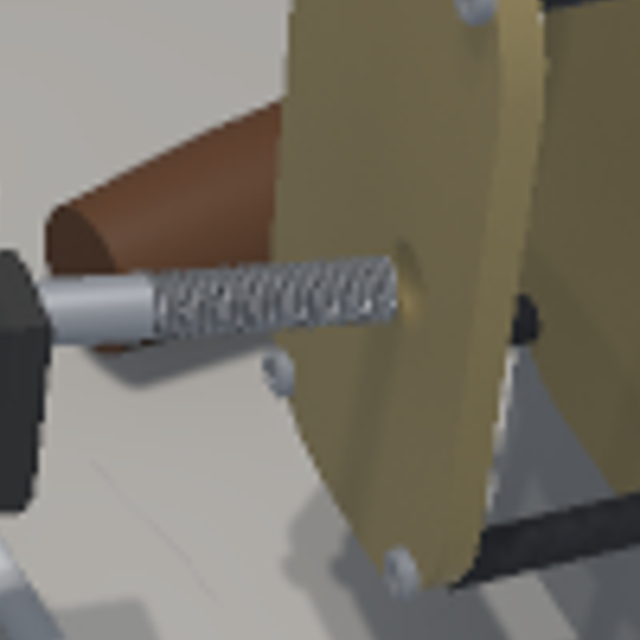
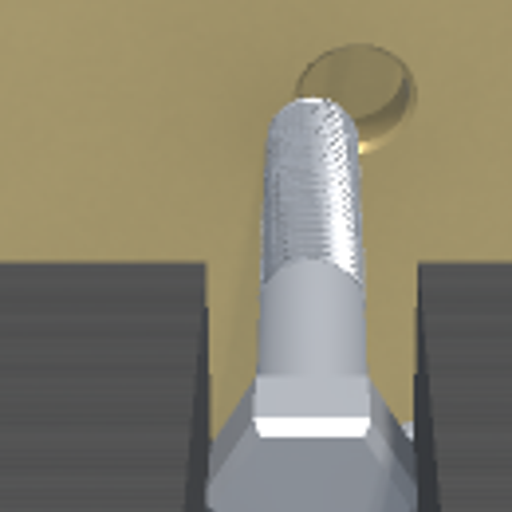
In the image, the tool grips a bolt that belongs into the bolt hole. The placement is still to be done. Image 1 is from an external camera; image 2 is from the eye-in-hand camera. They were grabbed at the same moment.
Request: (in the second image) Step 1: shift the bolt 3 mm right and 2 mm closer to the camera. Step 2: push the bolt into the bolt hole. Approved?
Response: Not yet. Swing the bolt's rear end 3 degrees right and 7 degrees farther from the camera, pivoting on its leading end. Then make that move, and guide it straight in.

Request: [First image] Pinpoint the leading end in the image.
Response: (386, 289)

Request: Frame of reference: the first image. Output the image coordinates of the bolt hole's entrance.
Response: (406, 284)

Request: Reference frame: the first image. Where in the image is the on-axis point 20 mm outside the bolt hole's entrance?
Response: (187, 331)

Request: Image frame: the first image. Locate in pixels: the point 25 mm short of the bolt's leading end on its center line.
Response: (109, 309)

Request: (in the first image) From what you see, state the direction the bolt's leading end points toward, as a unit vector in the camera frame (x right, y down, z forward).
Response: [0.98, -0.08, 0.20]

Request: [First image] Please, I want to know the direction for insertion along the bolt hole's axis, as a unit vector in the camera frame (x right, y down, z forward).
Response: [0.96, -0.21, 0.19]

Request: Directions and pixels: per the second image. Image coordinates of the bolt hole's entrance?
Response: (355, 100)

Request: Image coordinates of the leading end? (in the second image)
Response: (312, 137)

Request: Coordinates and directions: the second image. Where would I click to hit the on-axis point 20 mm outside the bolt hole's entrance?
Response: (389, 280)

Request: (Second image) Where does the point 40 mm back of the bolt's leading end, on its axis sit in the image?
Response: (312, 493)

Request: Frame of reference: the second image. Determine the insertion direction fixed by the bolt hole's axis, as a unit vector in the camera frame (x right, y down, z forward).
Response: [-0.08, -0.61, 0.79]

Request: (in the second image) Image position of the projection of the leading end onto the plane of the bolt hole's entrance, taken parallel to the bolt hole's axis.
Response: (311, 133)

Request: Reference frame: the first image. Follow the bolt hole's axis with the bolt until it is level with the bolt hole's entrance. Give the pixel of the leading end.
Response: (391, 288)
